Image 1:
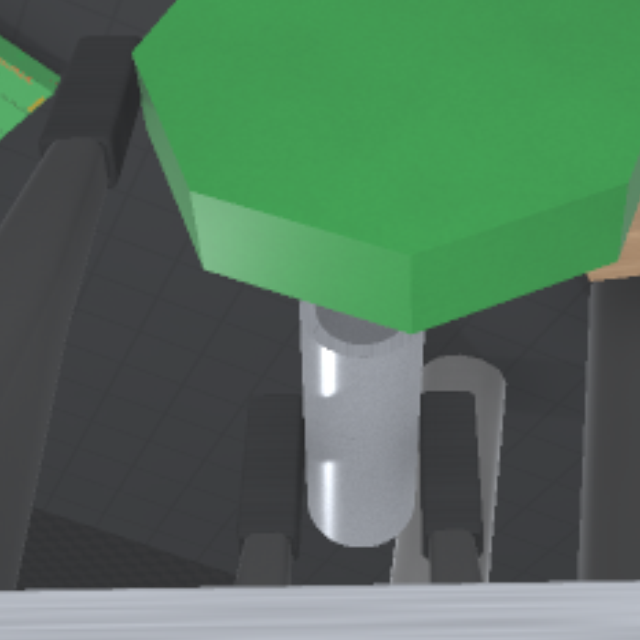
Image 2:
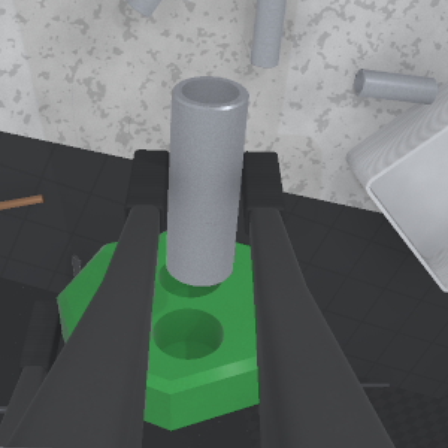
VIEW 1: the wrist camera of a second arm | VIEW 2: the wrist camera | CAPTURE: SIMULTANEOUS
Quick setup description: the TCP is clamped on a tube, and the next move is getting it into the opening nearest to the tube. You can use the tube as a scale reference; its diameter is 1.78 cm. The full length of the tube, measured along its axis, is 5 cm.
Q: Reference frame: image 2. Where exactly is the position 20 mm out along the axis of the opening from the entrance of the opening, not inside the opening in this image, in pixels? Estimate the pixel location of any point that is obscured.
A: (188, 276)
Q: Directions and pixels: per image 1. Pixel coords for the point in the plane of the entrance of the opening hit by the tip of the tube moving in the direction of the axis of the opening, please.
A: (356, 202)
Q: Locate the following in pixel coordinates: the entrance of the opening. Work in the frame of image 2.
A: (188, 332)
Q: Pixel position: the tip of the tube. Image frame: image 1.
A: (362, 306)
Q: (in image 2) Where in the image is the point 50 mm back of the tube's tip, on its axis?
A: (210, 92)
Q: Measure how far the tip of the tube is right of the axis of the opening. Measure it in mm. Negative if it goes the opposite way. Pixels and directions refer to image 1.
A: -2.7
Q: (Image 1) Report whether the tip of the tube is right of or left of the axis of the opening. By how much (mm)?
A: left, 2.7 mm
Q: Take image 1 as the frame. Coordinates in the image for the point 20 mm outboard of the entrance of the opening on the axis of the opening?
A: (382, 320)
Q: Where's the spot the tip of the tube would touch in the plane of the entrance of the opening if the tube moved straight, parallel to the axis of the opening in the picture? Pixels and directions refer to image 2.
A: (198, 324)
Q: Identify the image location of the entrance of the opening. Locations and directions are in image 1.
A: (378, 222)
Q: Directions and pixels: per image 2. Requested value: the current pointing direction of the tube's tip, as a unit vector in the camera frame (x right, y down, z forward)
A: [-0.04, 0.86, 0.51]
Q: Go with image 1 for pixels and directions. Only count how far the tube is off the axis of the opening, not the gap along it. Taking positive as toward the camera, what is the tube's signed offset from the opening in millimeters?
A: -3.7 mm
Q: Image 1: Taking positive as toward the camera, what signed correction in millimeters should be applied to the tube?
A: +3.7 mm
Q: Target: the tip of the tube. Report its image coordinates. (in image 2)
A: (199, 264)
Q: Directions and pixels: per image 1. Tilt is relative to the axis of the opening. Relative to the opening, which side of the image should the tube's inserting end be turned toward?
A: Left
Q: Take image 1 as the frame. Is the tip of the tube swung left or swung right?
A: It's swung right.
